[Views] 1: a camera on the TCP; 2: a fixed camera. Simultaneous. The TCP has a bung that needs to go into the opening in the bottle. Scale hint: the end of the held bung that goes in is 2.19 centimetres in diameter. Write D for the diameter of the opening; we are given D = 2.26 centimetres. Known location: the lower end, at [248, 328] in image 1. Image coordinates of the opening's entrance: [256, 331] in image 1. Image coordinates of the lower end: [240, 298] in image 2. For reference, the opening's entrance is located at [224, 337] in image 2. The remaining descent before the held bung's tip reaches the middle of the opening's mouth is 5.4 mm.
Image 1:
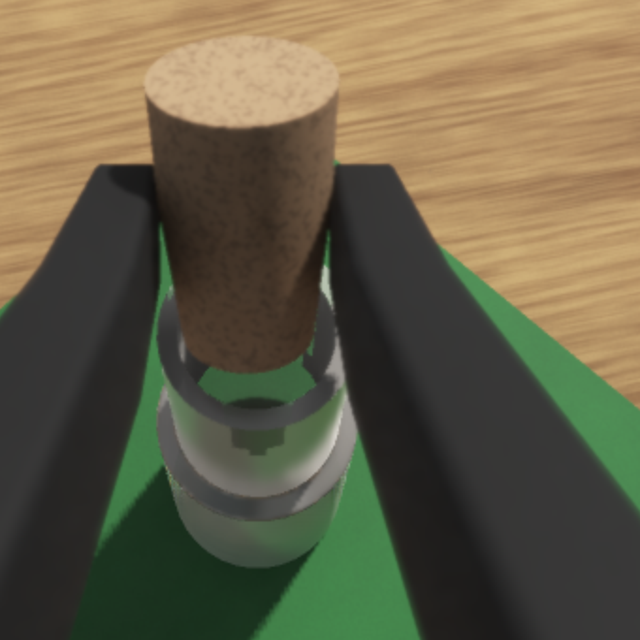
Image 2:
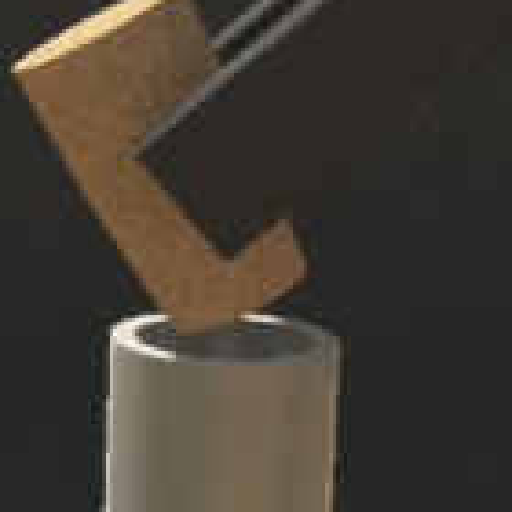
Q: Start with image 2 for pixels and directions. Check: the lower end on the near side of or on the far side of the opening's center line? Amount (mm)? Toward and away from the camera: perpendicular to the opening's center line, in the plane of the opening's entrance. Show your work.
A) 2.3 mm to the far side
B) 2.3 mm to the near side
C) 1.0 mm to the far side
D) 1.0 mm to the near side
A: Image 2: lower end at [240, 298], opening at [224, 337]
Image 1: lower end at [248, 328], opening at [256, 331]
Let g be the gap along the axis, d the offset away from image 2's camera, and s the offset to the right in image 2
s ≈ 1.7 mm
In image 2 it looks 5.0 mm out along the axis: 0.97 g + 0.24 d = 5.0
In image 1 it looks -1.1 mm across the axis (right is positive): 1.0 d - 0.06 s = -1.1
Solving: g = 5.4 mm, d = -1.0 mm
Answer: D
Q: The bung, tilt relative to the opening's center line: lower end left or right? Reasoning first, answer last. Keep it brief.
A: Lower end at [240, 298]
30 mm back along its center line: [129, 86]
If it were straight, that would be at [250, 58]
The difference has a component of 120.4 px left
At about 8.24 px/mm, that's 120.4 / 8.24 = 14.6 mm
Its rear end leans asin(14.6 / 30) = 29° that way, so its lower end points right
Answer: right
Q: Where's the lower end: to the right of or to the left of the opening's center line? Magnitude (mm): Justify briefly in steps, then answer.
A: Lower end at [240, 298], opening at [224, 337]
Gap along the axis ≈ 5.4 mm
Pushed straight in, it lands at [238, 340]
Its miss has a component of 14.0 px right
Scale that way ≈ 8.09 px/mm
Offset = 14.0 / 8.09 = 1.7 mm
Answer: right, 1.7 mm
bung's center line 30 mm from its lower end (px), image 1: [243, 140]
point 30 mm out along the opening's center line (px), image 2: [234, 100]
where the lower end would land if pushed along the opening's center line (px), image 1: [248, 342]
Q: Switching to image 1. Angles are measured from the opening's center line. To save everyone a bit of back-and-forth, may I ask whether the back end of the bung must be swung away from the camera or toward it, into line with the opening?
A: Toward
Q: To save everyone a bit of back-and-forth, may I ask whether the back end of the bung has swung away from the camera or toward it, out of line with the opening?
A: Away
